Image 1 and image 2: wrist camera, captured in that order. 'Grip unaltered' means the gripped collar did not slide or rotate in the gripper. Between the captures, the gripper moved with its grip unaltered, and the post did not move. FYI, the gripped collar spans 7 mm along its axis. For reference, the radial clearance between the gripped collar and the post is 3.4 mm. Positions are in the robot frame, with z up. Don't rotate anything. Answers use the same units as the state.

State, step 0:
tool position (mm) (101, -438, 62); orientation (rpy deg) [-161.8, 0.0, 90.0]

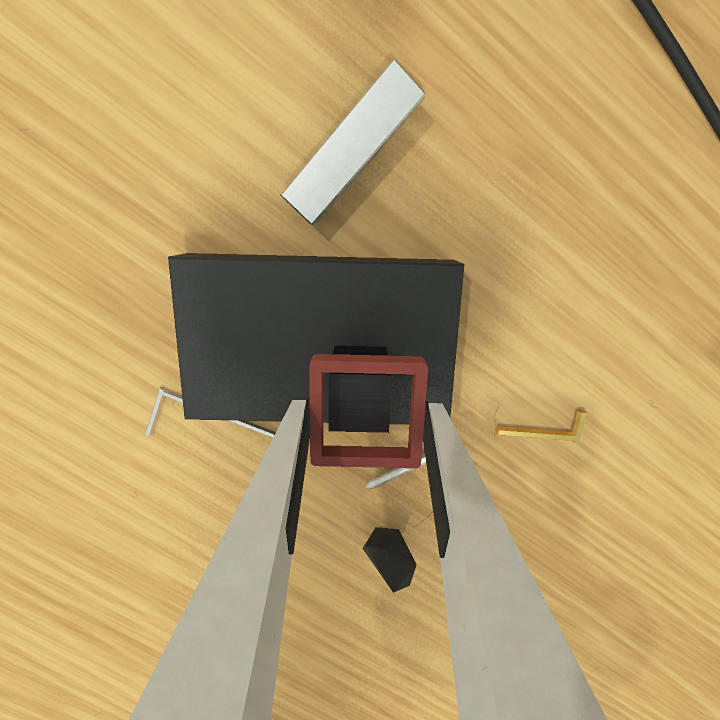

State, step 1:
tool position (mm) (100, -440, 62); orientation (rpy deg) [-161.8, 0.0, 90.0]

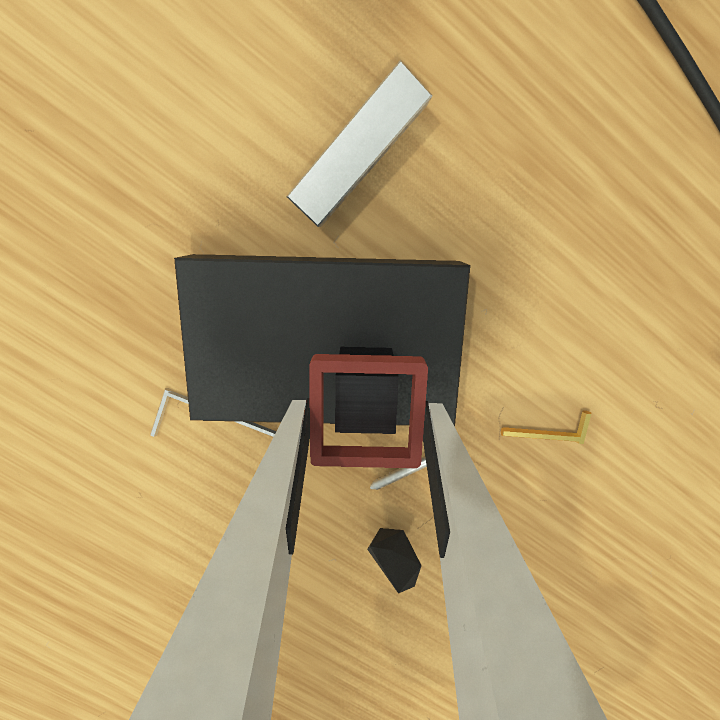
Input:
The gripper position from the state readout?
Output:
(100, -440, 62)
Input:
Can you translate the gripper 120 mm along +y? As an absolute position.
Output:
(100, -320, 62)
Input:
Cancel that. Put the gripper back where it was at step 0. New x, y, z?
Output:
(101, -438, 62)
